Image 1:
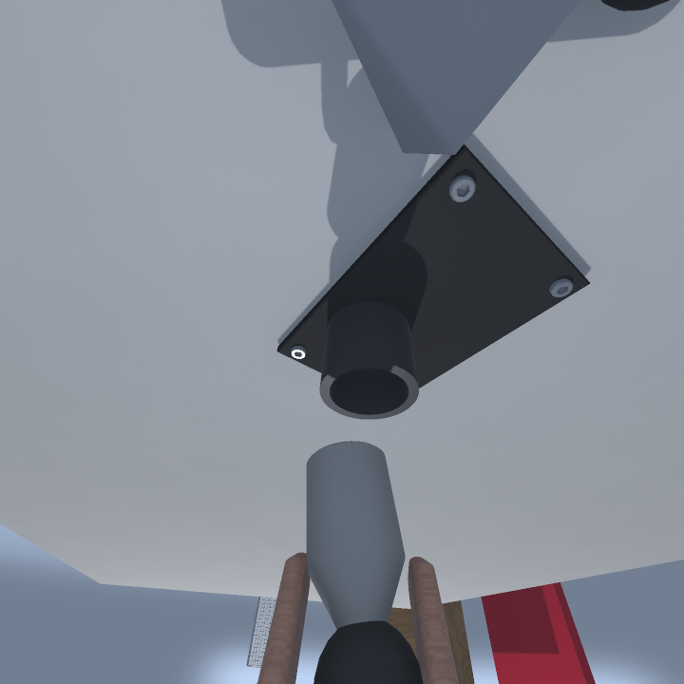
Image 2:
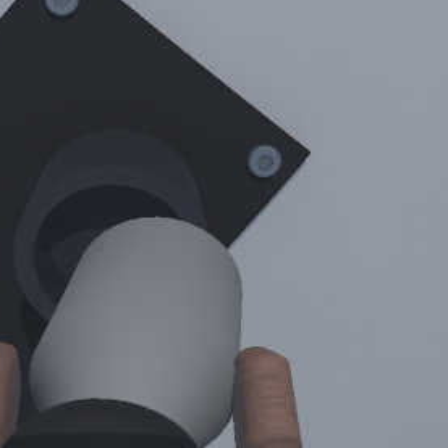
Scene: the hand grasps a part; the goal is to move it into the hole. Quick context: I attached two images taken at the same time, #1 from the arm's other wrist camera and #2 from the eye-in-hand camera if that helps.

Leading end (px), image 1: (346, 461)
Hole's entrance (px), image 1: (368, 393)
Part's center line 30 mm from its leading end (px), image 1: (363, 636)
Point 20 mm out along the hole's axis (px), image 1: (369, 469)
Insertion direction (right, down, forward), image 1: [0.03, -0.71, 0.70]
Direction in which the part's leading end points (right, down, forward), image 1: [-0.10, -0.65, 0.76]
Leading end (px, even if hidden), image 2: (158, 289)
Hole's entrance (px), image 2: (112, 258)
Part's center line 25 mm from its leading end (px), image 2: (123, 420)
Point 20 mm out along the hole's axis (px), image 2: (107, 322)
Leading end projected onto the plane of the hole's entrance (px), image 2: (154, 238)
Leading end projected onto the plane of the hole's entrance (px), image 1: (348, 399)
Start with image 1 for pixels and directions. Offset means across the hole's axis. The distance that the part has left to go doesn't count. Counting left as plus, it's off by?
5.4 mm
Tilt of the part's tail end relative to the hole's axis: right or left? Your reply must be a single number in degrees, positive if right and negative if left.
8
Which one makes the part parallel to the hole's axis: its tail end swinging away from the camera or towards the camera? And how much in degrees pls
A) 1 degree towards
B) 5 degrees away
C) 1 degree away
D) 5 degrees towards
B
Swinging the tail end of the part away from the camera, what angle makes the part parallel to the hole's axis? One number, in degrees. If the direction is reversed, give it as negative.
5
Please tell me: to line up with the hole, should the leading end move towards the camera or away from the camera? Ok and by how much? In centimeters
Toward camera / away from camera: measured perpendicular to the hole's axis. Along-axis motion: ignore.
Towards, 0.30 cm
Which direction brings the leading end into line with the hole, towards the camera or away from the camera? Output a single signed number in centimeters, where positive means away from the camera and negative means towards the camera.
-0.30
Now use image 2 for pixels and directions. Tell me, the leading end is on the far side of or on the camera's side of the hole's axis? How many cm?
Camera's side, 0.29 cm
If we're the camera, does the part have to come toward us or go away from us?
away from us
